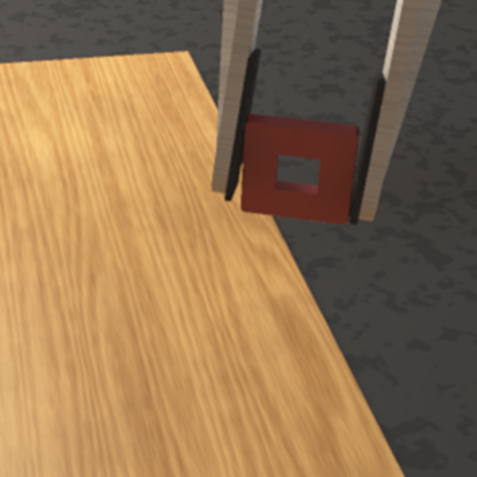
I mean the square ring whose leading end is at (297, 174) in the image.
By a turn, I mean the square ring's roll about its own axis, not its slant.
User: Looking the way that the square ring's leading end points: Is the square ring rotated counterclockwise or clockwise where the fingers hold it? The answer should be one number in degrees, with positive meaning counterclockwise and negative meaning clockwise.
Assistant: -4
